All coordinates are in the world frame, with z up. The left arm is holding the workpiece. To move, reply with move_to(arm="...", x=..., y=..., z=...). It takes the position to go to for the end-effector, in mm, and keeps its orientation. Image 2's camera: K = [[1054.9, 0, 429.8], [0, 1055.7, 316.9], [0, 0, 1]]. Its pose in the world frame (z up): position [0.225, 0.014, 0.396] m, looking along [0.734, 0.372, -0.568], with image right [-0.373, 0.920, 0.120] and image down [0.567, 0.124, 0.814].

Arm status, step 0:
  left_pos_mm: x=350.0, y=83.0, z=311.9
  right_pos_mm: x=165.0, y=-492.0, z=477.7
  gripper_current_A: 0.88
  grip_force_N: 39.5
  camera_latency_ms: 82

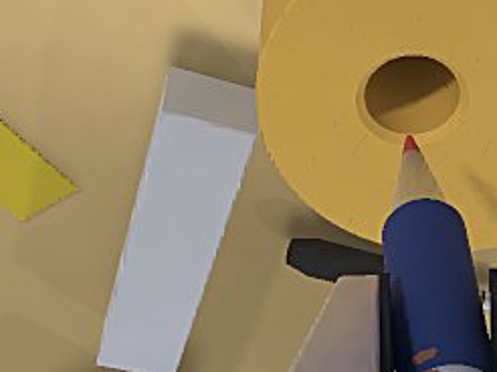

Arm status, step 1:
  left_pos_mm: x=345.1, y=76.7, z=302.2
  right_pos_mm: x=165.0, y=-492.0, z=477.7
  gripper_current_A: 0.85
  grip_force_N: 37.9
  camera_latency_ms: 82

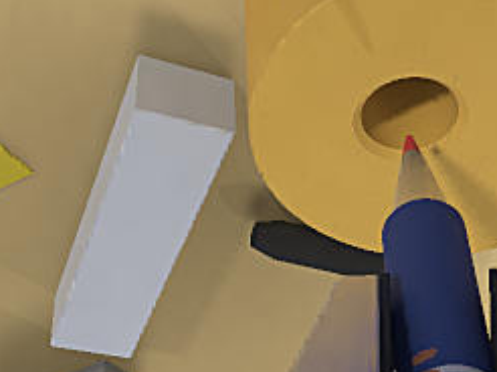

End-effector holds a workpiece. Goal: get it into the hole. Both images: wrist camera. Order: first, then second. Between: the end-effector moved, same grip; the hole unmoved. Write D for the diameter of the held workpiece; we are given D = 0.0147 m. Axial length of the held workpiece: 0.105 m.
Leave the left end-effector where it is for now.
move_to(arm="left", x=345.1, y=76.7, z=302.2)

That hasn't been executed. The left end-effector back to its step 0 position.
move_to(arm="left", x=350.0, y=83.0, z=311.9)
